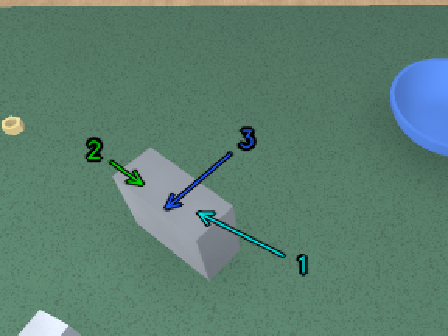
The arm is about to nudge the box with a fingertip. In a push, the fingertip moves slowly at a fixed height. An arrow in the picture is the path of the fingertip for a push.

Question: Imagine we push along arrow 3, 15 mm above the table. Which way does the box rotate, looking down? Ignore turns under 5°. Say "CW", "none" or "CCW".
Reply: CCW
